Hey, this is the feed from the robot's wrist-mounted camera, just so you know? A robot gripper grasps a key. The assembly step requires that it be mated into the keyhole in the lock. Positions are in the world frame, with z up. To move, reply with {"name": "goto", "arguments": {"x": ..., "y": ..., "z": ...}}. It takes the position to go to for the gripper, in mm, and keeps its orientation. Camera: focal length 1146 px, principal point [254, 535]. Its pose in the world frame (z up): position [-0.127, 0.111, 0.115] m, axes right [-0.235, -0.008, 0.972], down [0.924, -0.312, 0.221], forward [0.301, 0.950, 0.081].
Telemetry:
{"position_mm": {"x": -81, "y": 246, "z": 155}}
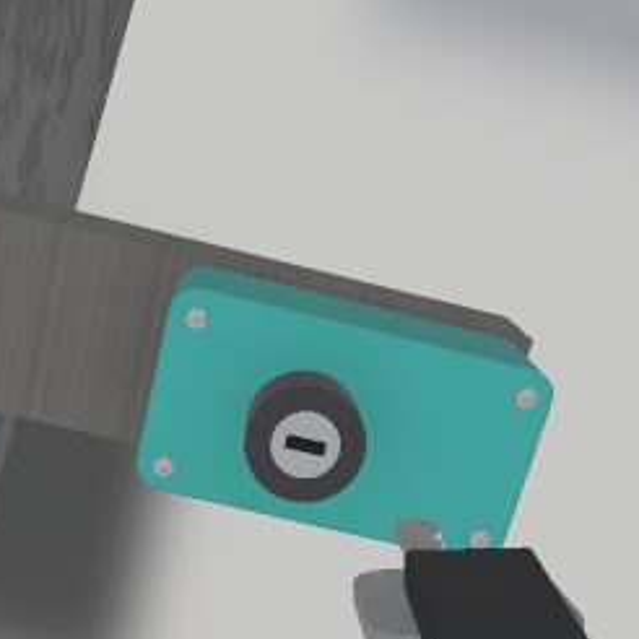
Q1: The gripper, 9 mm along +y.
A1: {"name": "goto", "arguments": {"x": -81, "y": 255, "z": 155}}
